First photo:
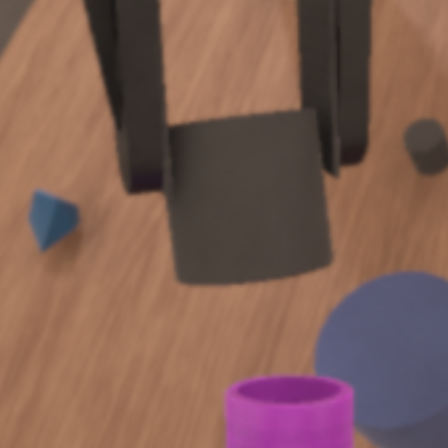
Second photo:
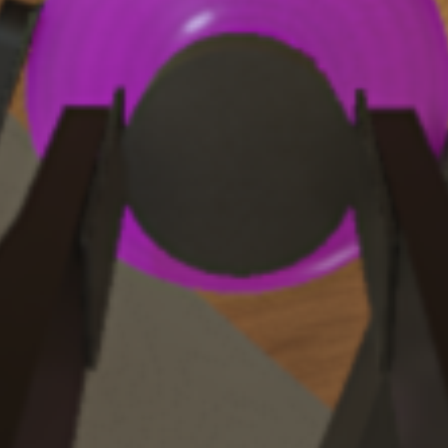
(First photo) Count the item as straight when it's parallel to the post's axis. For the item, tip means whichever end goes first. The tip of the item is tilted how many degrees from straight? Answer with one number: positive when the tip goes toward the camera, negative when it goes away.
-1.7°
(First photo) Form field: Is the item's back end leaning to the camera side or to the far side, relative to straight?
The back end leans 1.7° to the camera side.
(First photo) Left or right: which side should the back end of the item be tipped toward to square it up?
Right
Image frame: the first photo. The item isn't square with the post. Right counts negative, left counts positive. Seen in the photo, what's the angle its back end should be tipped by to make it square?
-6.3°
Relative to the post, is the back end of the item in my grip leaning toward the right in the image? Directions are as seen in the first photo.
No
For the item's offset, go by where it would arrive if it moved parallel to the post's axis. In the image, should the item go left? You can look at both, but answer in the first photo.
No
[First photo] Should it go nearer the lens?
No
